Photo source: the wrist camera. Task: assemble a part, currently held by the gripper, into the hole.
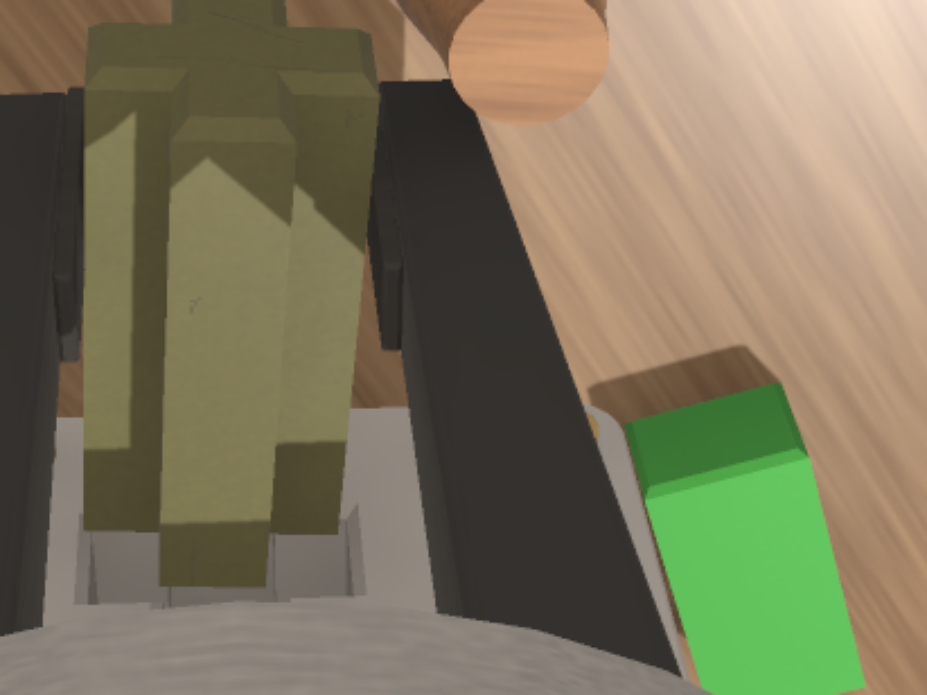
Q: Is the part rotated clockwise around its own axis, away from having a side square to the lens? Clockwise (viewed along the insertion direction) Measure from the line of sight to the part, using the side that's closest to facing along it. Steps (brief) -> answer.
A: Across its leading end, its midline runs from (99, 505) to (319, 509)
Square to the camera, that would run from (100, 502) to (319, 512)
So it's rolled about 3° anticlockwise
Answer: No
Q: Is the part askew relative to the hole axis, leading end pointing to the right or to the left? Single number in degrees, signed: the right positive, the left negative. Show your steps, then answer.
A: Leading end at (210, 507)
30 mm back along its center line: (223, 215)
If it were straight, that would be at (197, 207)
The difference has a component of 26.3 px to the right
At about 13.21 px/mm, that's 26.3 / 13.21 = 2.0 mm
Its tail end leans asin(2.0 / 30) = 4° that way, so its leading end points to the left
Answer: -4
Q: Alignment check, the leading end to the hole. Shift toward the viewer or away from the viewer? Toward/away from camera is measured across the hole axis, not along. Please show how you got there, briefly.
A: Leading end at (210, 507), hole at (219, 552)
Gap along the axis ≈ 1.7 mm
Pushed straight in, it lands at (210, 523)
Its miss has a component of 29.4 px away from the viewer
Scale that way ≈ 8.15 px/mm
Offset = 29.4 / 8.15 = 3.6 mm
Answer: Toward
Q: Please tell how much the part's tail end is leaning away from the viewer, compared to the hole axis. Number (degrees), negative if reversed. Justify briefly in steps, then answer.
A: If it were straight, the part would be seen about 49° from end-on
It's seen about 47° from end-on
Its tail end leans 49 - 47 = 2° toward the viewer, so its leading end points away from the viewer
Answer: -2
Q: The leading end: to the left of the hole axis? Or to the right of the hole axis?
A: Left
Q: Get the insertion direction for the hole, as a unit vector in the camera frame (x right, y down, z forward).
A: [0.03, 0.83, 0.55]
